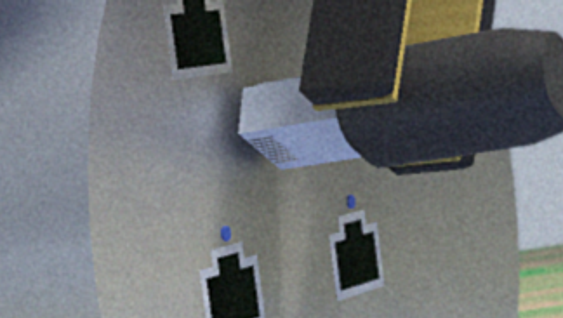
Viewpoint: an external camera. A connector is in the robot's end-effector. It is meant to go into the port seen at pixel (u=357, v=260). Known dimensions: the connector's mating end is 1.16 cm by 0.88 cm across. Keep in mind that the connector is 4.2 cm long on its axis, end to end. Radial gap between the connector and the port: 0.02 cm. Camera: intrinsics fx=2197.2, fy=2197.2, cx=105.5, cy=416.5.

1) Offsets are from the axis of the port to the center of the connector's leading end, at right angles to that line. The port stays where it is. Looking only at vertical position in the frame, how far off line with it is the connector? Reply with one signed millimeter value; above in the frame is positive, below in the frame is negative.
+19.3 mm
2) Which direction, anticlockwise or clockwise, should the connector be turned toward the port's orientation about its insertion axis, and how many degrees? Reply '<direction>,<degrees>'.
anticlockwise,30
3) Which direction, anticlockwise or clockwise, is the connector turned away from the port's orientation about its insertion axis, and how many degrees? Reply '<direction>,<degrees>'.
clockwise,30
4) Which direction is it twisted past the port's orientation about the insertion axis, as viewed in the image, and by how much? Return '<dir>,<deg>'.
clockwise,30
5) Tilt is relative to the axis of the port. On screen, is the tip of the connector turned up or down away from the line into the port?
down
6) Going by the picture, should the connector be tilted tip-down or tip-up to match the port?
tip-up
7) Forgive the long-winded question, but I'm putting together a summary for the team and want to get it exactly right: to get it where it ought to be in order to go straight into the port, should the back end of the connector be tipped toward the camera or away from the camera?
Toward
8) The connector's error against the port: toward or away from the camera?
Toward
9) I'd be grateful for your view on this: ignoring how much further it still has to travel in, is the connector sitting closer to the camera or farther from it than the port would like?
closer
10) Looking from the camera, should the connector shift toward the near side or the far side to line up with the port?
Far side
